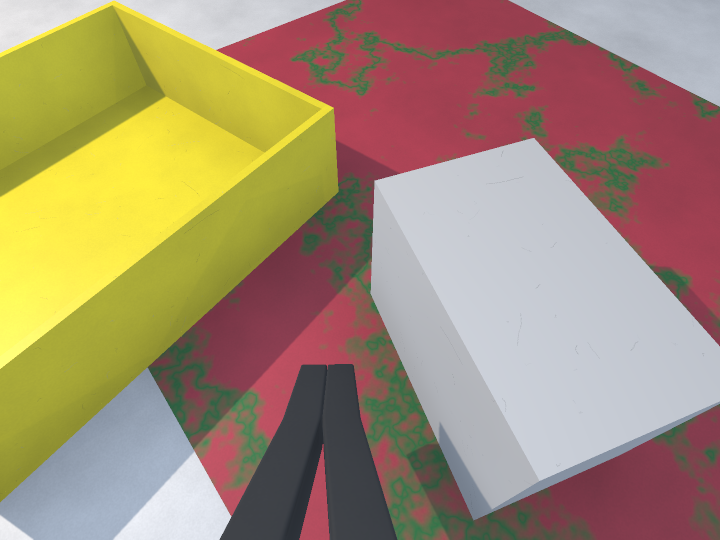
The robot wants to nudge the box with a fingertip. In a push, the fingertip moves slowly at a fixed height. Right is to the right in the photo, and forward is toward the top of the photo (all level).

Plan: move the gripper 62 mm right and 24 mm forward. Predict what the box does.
It slides along with almost no turn.

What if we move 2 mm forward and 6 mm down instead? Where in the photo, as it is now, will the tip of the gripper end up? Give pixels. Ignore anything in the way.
(329, 379)

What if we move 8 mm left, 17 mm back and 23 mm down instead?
(307, 449)

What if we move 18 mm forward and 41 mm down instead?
(335, 374)

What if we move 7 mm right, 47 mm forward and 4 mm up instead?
(351, 255)

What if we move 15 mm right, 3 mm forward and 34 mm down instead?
(371, 404)

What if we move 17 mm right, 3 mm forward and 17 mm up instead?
(381, 347)

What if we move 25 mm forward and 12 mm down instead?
(332, 326)
